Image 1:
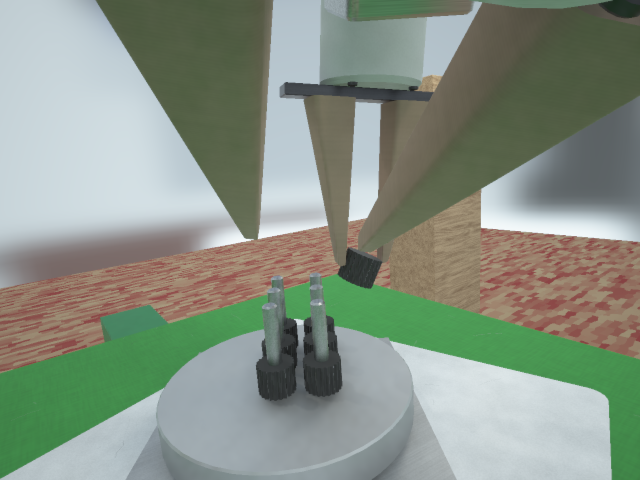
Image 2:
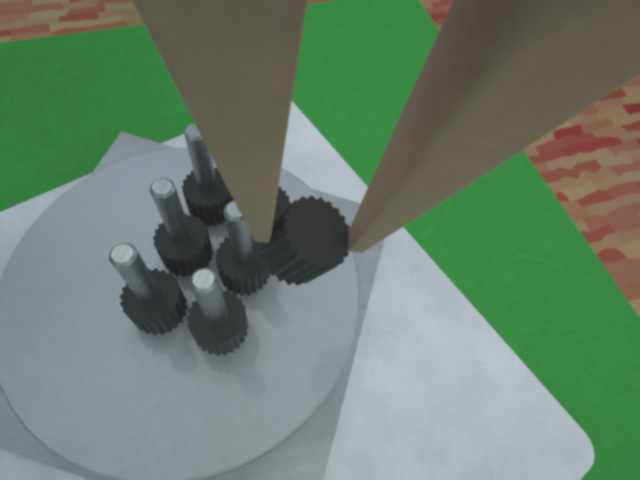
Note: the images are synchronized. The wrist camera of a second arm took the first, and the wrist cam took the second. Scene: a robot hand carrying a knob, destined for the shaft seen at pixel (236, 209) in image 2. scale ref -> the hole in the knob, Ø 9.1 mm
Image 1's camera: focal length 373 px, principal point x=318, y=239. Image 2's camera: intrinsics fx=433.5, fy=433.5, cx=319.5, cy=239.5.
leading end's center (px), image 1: x=354, y=280
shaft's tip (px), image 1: x=316, y=285
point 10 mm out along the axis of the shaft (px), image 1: x=315, y=271
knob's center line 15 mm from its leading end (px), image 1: x=363, y=258
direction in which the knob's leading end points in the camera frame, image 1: [-0.36, 0.92, 0.12]
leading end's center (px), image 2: x=291, y=251
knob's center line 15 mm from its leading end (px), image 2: x=314, y=234
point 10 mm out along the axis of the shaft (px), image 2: x=234, y=192
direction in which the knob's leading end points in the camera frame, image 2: [-0.51, 0.34, 0.79]
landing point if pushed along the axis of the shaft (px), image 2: x=290, y=258
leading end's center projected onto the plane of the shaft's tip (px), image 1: x=354, y=289
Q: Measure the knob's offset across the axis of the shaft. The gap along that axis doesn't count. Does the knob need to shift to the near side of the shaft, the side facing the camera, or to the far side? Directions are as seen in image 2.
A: far
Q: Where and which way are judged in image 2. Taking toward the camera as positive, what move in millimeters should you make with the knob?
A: -20 mm
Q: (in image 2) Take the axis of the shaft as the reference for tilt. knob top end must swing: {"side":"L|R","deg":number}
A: {"side":"L","deg":24}
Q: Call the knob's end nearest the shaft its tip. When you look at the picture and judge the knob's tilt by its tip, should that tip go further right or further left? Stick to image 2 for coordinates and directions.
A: The tip should go further right.
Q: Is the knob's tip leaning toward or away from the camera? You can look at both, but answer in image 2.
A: It's leaning away from the camera.
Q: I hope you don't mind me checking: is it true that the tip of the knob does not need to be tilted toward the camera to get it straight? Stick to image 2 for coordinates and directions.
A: No
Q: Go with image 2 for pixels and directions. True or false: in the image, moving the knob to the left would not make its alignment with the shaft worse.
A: True
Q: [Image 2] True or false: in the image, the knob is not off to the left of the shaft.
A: True
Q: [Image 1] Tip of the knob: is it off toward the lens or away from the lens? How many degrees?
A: Toward the lens, 5°
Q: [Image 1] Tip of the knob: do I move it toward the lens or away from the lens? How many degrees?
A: Away from the lens, 5°
